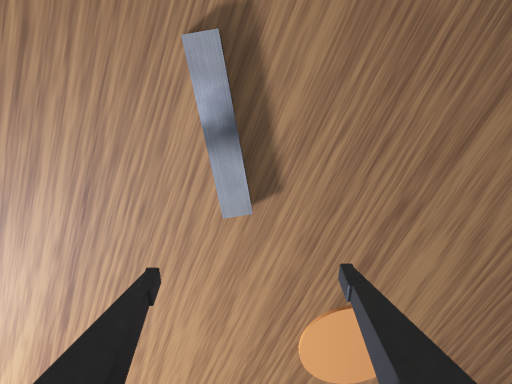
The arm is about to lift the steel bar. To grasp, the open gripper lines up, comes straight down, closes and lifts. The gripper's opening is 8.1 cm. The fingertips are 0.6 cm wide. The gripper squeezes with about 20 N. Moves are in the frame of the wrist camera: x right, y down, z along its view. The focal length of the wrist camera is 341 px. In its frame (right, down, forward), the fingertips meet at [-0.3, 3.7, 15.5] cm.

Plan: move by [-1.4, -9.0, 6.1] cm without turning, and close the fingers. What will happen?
It's held firmly, and lifts cleanly.
